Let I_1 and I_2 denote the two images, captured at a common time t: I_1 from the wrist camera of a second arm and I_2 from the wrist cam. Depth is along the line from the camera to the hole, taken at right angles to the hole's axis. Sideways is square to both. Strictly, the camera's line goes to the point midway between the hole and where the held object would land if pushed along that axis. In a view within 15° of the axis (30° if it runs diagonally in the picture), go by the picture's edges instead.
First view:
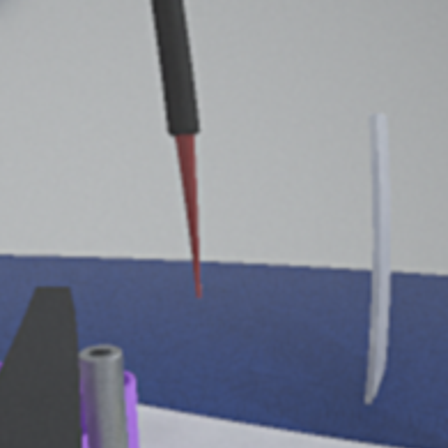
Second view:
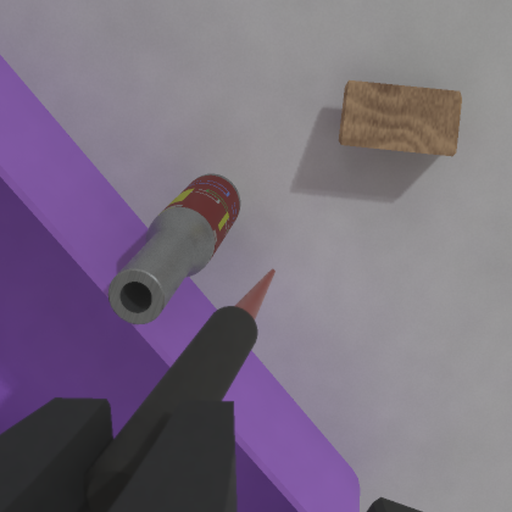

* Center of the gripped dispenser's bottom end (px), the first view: (198, 297)
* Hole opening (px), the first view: (100, 352)
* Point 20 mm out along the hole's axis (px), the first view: (94, 294)
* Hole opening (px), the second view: (136, 297)
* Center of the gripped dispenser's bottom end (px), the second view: (272, 271)
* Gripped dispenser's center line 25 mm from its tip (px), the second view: (253, 300)
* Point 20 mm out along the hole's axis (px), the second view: (116, 321)
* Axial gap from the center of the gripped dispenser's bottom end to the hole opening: 23.0 mm
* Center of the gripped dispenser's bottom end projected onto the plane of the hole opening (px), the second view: (281, 247)
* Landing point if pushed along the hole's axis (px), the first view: (201, 373)

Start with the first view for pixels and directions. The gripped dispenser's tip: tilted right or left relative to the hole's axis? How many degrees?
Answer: 0.7° right

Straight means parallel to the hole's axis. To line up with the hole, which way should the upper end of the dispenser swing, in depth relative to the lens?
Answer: Toward the lens

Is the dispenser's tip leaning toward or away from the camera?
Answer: It's leaning toward the camera.

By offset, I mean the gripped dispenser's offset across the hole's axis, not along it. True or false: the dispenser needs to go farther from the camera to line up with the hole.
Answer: True

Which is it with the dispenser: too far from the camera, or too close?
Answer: Too close to the camera, 24.3 mm.
